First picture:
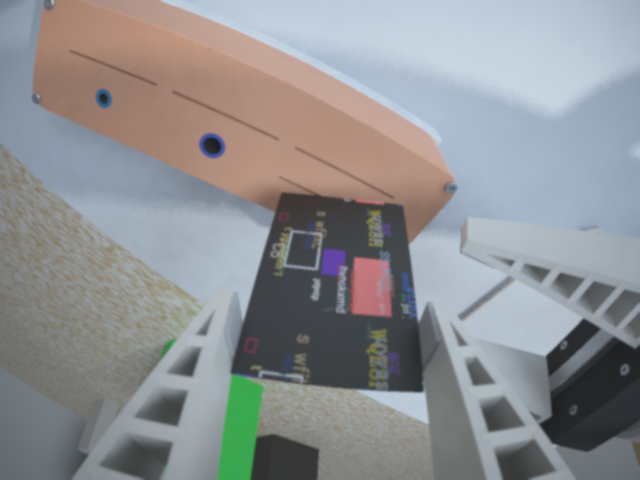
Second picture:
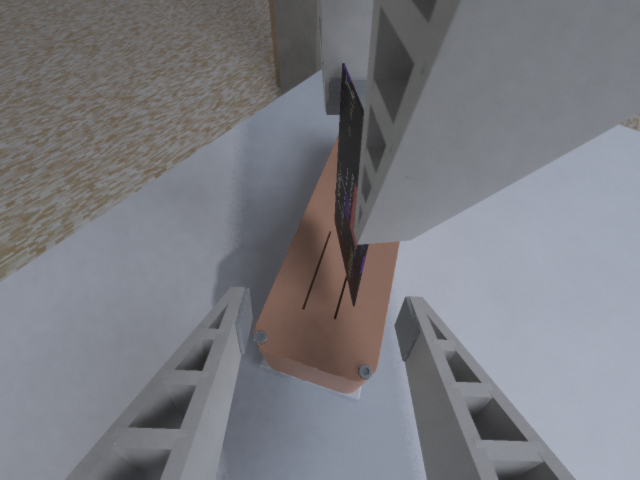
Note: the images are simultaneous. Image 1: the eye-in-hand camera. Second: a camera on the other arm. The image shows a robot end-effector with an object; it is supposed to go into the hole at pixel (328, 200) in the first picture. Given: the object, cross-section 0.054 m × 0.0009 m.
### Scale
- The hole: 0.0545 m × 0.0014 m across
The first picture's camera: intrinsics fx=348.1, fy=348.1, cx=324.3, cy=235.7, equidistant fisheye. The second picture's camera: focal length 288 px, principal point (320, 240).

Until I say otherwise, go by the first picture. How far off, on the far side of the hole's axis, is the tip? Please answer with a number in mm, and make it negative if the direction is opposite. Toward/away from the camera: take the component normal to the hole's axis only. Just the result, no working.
-12.2
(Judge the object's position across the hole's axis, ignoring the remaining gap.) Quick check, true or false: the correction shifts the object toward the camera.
False
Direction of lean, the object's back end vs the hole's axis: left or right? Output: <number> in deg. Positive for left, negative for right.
+2
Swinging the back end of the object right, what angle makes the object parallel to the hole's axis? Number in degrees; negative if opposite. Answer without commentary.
+2
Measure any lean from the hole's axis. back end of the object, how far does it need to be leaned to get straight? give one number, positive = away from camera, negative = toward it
-2°
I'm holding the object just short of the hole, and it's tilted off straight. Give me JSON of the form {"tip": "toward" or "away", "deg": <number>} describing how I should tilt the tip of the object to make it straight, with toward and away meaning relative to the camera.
{"tip": "away", "deg": 2}
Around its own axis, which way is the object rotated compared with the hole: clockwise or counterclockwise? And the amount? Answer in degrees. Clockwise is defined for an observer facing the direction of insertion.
Counterclockwise, 25 degrees
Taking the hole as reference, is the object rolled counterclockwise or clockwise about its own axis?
Counterclockwise
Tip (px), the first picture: (342, 198)
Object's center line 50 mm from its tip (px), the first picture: (335, 286)
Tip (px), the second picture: (343, 259)
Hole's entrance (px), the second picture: (318, 266)
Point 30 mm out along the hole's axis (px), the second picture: (319, 238)
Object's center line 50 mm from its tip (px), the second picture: (350, 192)
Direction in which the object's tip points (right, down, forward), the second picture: [0.01, 0.58, 0.81]
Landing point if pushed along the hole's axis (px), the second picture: (340, 273)
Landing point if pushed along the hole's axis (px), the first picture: (342, 179)
